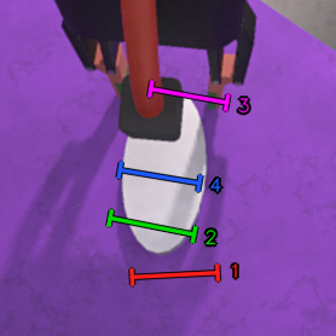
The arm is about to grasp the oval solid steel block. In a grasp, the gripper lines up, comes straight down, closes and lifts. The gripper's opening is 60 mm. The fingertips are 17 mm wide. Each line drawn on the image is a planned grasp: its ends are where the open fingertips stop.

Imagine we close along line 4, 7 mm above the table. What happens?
A finger hits the oval solid steel block on the way in.
